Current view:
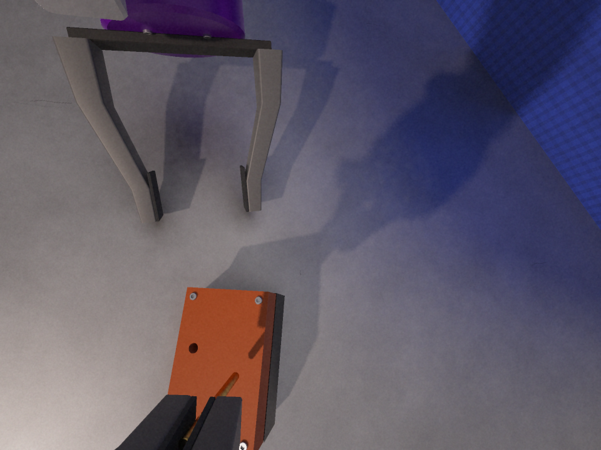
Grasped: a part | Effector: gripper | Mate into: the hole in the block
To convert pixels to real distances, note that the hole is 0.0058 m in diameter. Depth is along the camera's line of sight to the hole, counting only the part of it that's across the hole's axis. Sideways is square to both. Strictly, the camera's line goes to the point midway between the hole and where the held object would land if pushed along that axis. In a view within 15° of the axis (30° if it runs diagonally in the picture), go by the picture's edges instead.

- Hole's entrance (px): (193, 348)
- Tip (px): (235, 376)
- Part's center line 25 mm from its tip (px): (218, 398)
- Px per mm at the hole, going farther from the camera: 1.7
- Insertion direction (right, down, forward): [0.13, 0.30, 0.94]
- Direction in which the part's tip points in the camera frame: [0.05, 0.16, 0.98]
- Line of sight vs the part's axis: 25 degrees
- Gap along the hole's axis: 11.6 mm
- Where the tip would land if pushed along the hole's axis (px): (242, 371)
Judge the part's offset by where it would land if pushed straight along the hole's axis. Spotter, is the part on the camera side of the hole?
Yes
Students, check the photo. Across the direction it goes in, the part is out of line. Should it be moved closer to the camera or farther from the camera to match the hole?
Farther
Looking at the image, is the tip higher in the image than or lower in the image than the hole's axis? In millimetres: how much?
21.7 mm lower
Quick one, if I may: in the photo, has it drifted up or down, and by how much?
Down, 21.7 mm
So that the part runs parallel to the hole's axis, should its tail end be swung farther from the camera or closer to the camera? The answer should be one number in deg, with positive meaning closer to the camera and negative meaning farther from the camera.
-1
